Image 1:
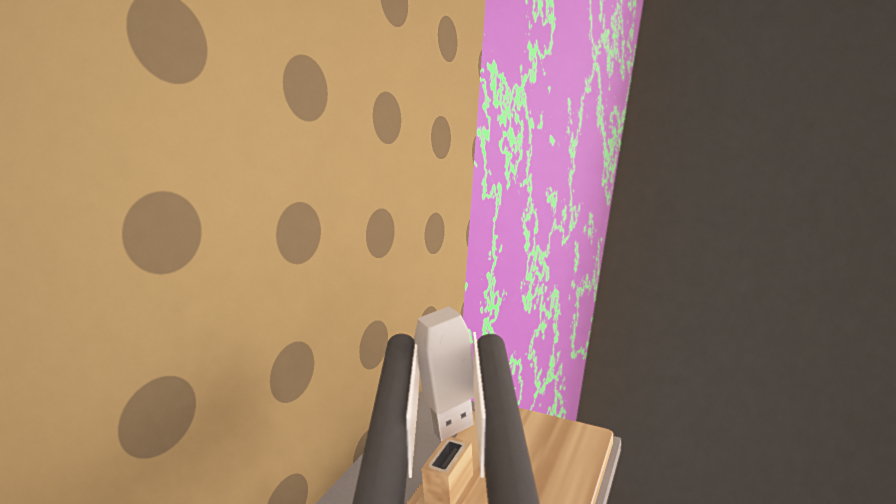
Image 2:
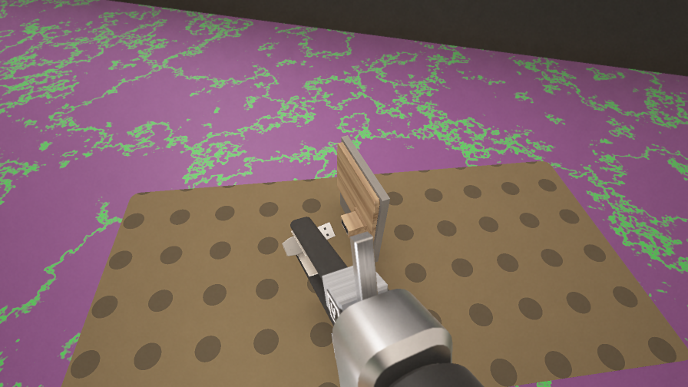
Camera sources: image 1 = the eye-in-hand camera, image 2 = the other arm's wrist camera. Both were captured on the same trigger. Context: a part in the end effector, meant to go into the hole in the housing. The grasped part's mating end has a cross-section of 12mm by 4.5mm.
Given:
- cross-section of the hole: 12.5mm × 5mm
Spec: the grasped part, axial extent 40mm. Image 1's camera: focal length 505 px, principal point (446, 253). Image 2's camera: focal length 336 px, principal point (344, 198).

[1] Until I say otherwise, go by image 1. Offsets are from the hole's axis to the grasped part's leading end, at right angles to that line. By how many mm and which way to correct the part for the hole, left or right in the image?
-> 2.7 mm left
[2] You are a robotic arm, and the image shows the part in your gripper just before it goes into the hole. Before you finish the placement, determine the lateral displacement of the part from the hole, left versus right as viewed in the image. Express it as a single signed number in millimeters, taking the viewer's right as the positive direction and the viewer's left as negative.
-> +2.7 mm
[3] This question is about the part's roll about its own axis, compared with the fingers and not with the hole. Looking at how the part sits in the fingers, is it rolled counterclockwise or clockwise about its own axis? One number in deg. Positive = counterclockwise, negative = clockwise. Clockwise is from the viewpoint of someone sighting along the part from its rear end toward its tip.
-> 30
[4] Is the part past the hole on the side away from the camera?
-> No
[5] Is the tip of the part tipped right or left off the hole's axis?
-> Right
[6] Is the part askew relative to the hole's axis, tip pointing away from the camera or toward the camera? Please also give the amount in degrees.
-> Away, 5°
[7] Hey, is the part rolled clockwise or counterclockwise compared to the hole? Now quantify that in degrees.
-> Clockwise, 33°
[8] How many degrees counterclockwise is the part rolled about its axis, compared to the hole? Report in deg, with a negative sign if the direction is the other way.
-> -33
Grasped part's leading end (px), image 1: (454, 429)
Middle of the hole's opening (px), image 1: (447, 455)
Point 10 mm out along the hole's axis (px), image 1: (445, 429)
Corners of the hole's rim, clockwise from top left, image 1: (449, 441), (462, 445), (445, 470), (431, 465)
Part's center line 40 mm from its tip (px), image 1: (439, 318)
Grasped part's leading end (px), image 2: (332, 229)
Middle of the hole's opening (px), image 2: (344, 226)
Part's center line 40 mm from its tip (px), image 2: (285, 249)
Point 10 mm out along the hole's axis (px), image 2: (333, 230)
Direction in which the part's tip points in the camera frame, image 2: [0.88, -0.36, 0.32]
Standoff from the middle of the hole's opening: 11.3 mm
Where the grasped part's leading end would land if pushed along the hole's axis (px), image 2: (345, 224)
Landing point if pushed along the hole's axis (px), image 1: (456, 459)
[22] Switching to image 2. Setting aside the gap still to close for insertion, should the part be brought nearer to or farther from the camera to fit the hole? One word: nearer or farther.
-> farther
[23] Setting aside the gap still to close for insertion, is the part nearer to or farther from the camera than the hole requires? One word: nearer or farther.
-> nearer
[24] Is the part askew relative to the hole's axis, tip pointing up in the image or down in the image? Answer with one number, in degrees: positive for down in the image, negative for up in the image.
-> -5
